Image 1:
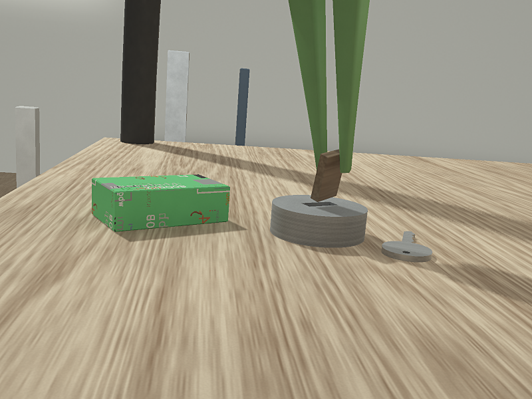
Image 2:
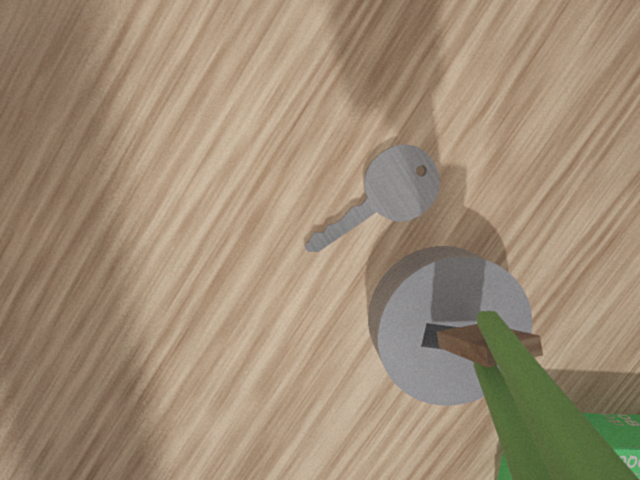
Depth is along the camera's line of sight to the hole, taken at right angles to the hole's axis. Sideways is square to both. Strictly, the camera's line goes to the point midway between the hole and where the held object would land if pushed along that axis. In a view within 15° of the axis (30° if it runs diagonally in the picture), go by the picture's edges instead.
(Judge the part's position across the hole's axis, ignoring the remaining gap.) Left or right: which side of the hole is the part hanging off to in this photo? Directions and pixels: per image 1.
right
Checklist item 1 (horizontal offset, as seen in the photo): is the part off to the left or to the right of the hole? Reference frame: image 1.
Right
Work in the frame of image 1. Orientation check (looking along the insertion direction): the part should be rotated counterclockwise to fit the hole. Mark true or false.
False
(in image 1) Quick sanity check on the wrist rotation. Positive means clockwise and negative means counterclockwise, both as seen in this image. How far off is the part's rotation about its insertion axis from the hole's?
-16°
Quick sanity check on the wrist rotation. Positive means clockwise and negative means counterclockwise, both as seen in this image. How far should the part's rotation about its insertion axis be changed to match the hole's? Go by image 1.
16°
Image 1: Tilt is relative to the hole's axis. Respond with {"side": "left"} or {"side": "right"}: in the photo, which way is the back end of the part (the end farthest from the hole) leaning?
{"side": "right"}
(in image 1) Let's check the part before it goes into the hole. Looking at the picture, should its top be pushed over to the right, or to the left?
Left
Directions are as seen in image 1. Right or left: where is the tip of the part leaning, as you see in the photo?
left
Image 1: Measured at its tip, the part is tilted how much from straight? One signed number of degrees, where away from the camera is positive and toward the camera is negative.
+15°
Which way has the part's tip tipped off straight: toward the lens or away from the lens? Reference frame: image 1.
Away from the lens, by 15°.
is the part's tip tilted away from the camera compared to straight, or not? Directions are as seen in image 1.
yes
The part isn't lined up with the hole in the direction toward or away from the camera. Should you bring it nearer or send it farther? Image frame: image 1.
Farther
